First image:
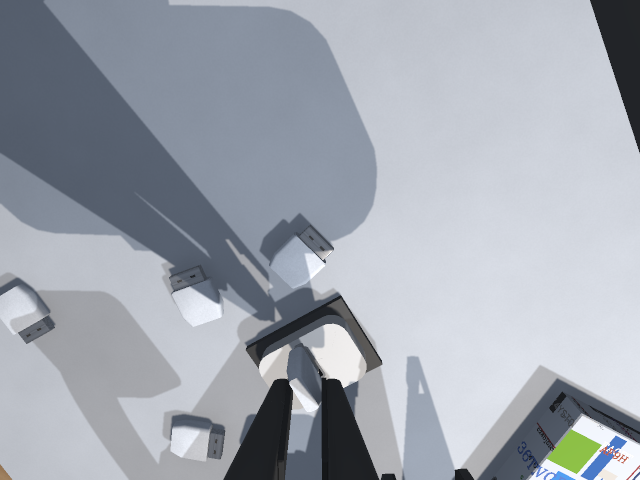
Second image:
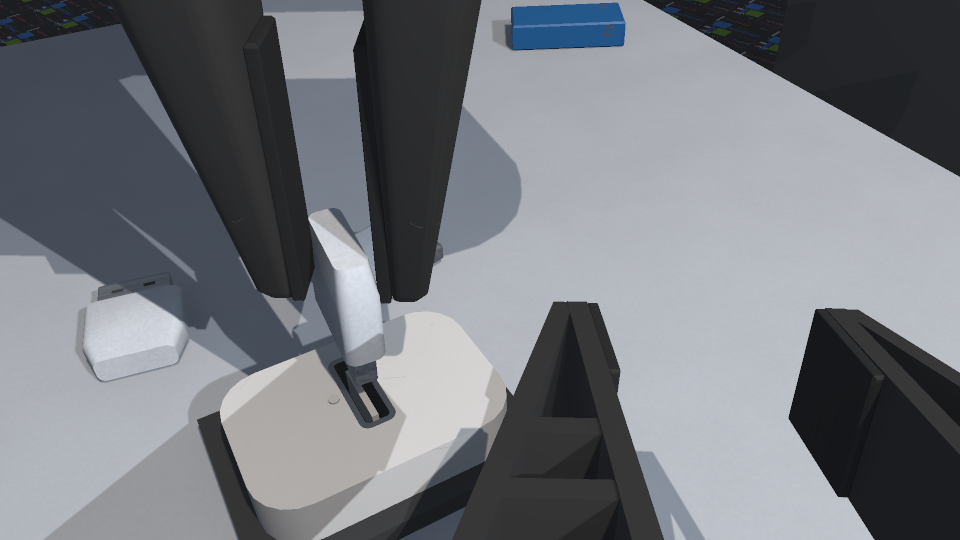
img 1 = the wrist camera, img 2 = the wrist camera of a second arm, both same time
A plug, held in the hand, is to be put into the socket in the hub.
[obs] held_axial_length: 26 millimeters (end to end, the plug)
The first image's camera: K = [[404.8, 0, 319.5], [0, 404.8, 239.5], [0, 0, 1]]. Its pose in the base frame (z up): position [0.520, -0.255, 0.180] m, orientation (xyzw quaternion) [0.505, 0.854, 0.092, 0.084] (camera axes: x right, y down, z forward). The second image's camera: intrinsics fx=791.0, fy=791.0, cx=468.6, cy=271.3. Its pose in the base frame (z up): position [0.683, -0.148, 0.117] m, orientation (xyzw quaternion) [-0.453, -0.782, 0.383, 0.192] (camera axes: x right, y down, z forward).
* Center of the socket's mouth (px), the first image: (310, 363)
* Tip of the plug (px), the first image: (306, 357)
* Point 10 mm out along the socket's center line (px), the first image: (309, 376)
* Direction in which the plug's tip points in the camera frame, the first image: [0.00, -0.27, 0.96]
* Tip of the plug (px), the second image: (353, 353)
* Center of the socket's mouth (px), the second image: (360, 388)
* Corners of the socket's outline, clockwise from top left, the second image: (332, 365), (355, 356), (391, 414), (366, 424)
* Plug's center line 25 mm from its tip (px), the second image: (338, 244)
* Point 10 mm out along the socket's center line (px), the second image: (352, 348)
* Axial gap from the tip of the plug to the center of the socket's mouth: 4 mm
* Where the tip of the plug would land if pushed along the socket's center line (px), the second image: (356, 367)
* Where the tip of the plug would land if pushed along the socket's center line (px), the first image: (306, 353)
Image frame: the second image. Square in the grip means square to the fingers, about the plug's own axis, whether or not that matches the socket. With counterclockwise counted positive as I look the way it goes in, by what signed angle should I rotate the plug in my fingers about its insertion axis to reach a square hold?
-28°
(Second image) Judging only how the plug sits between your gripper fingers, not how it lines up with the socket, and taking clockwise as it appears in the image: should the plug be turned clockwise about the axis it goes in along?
Yes
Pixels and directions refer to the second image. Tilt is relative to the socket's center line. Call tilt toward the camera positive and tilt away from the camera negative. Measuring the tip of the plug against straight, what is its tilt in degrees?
-2°
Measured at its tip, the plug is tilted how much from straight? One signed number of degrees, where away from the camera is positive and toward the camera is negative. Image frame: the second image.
+2°
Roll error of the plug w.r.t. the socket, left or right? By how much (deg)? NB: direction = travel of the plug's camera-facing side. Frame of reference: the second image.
Left, 4°
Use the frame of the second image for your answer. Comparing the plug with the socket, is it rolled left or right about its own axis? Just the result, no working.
Left
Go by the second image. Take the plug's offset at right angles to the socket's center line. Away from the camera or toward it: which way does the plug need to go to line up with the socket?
toward
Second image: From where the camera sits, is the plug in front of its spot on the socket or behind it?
behind
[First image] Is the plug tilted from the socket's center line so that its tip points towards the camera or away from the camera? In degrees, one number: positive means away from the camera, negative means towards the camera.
-1
